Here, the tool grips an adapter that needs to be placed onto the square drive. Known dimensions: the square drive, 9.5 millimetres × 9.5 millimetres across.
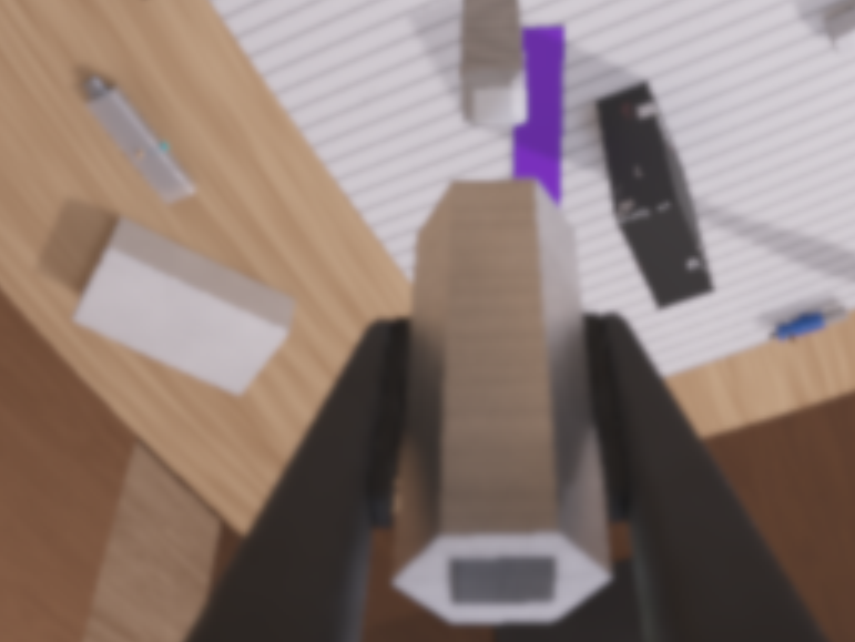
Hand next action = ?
It's lined up and straight, so guide it straight on.

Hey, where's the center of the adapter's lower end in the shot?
(495, 230)

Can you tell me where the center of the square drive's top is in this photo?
(493, 104)

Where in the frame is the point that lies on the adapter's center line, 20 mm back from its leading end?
(497, 351)

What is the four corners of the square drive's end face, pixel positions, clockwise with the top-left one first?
(465, 83), (519, 81), (519, 125), (467, 126)

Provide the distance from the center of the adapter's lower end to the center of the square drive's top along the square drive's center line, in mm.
27.7

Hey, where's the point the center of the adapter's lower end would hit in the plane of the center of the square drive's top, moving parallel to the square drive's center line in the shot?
(493, 104)

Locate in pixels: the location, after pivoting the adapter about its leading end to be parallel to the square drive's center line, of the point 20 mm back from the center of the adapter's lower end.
(497, 351)
